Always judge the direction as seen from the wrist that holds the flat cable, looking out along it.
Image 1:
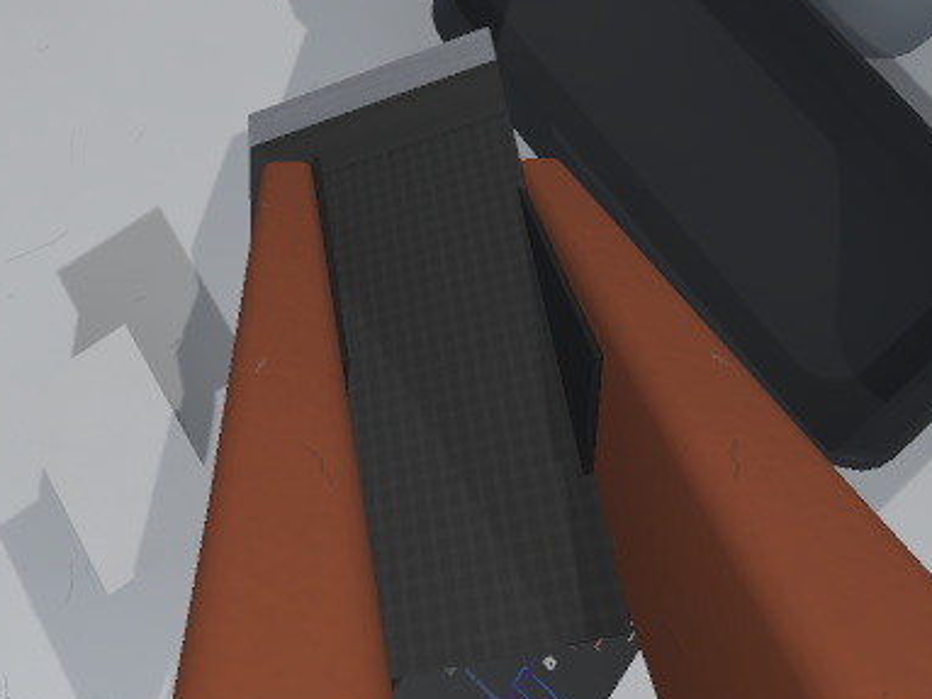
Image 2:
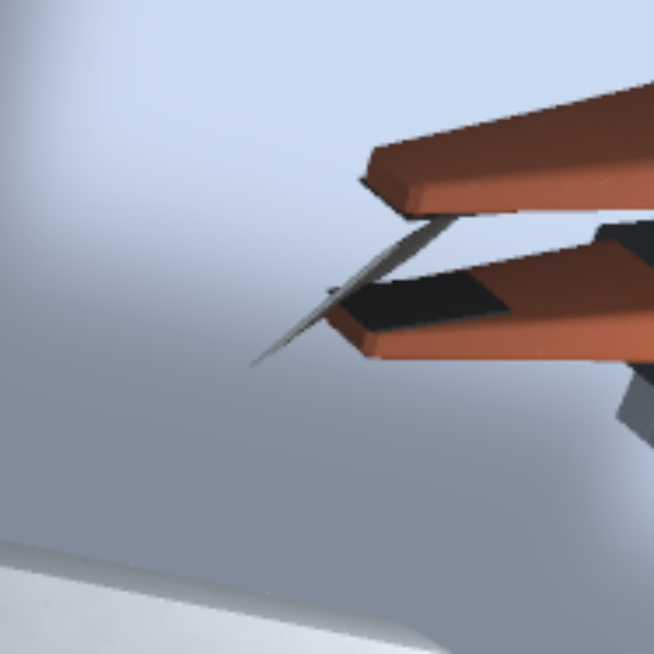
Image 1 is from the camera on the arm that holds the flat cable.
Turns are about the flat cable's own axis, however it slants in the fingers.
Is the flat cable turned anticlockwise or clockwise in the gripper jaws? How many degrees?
anticlockwise, 29 degrees
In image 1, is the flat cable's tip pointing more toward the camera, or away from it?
away
